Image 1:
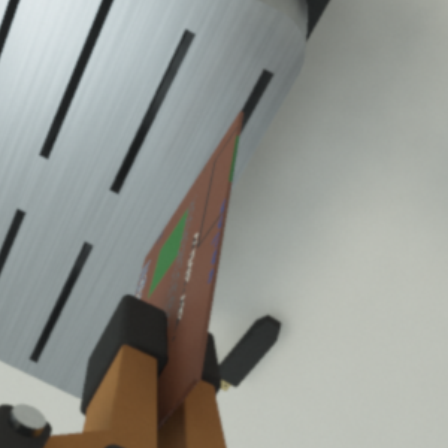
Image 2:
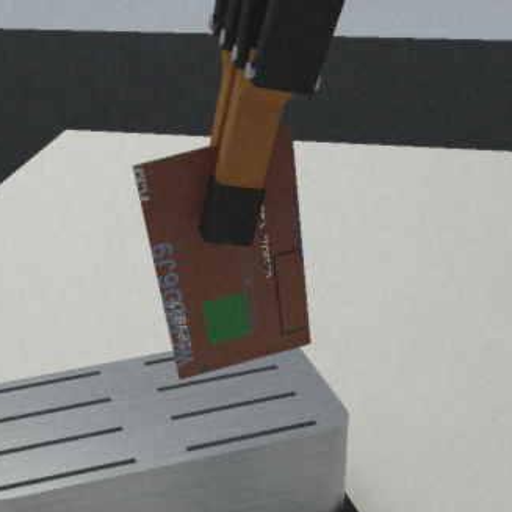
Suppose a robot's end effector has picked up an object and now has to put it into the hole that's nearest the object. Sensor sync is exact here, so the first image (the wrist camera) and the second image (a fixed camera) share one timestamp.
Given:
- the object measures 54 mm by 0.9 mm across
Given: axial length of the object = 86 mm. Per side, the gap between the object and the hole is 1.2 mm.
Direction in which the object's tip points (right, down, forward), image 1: [0.17, -0.59, 0.79]
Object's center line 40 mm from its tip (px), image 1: (166, 291)
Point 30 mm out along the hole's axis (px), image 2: (250, 371)
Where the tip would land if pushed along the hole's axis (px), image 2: (247, 428)
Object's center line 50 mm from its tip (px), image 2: (227, 246)
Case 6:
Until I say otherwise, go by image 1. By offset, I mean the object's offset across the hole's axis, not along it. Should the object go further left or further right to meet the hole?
right
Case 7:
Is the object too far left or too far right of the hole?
left
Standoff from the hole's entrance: 31.3 mm
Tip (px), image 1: (190, 190)
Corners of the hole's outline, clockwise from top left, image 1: (263, 68), (274, 73), (188, 229), (178, 224)
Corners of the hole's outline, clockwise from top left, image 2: (185, 447), (314, 420), (317, 424), (187, 451)
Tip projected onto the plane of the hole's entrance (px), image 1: (205, 145)
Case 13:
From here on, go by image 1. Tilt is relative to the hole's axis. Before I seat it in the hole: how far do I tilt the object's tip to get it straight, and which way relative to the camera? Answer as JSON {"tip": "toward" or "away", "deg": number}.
{"tip": "away", "deg": 8}
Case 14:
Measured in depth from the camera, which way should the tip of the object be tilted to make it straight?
Away from the camera
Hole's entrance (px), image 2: (252, 435)
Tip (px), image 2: (245, 361)
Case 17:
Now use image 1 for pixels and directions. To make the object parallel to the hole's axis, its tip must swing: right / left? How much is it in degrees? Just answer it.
Right, 3 degrees
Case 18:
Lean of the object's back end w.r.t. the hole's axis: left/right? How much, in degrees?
Right, 3 degrees
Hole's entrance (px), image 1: (223, 153)
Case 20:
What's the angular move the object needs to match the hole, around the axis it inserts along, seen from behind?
3 degrees counterclockwise
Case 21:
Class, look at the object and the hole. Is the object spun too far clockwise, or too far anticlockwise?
clockwise
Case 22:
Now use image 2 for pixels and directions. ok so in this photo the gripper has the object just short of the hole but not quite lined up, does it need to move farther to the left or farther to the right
farther to the right
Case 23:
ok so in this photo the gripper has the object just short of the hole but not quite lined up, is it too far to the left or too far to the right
too far to the left
